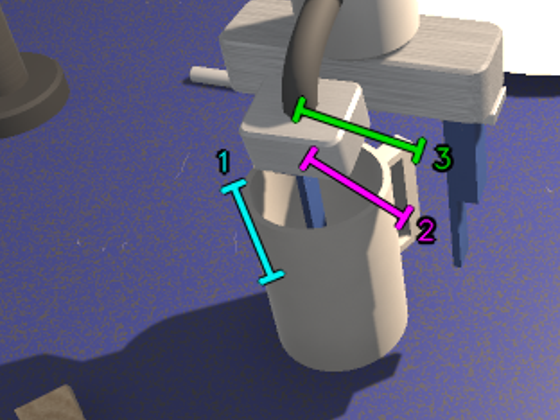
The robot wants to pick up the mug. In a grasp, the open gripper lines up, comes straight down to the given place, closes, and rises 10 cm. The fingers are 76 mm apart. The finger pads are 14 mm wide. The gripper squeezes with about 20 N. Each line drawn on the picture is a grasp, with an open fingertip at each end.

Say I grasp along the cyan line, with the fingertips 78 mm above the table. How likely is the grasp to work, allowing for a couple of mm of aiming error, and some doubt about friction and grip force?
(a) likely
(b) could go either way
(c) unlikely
c
